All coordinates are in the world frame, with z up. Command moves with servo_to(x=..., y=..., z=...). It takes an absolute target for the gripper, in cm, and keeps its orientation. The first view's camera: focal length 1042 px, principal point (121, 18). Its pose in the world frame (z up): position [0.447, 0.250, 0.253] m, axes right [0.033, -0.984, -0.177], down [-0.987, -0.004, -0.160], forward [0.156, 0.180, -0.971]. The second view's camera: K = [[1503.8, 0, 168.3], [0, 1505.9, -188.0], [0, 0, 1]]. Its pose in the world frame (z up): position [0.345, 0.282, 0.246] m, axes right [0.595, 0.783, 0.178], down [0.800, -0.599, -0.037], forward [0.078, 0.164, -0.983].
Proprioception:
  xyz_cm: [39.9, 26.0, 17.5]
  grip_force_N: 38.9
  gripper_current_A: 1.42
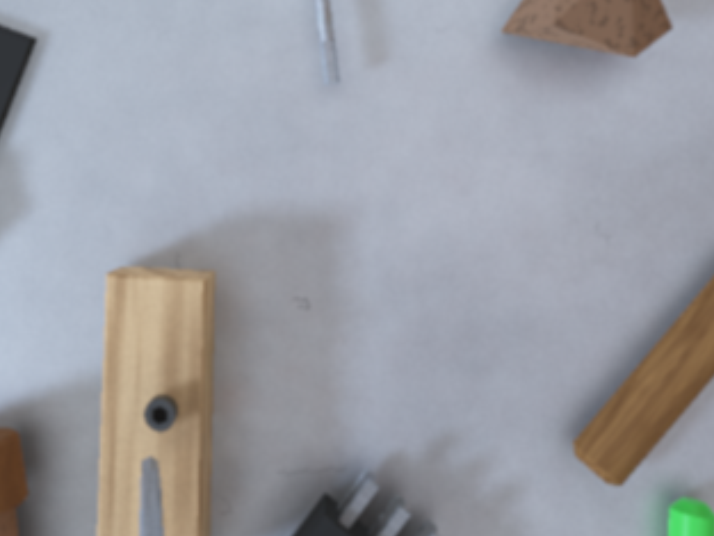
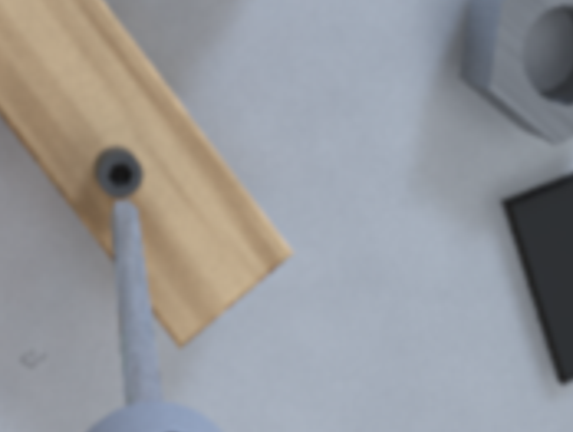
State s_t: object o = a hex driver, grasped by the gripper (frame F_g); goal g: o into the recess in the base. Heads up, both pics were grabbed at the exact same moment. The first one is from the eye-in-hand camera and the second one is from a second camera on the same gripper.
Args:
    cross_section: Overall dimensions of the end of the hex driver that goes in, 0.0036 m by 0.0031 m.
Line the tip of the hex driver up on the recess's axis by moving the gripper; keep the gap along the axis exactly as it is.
servo_to(x=40.2, y=26.2, z=17.5)

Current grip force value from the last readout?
38.9 N
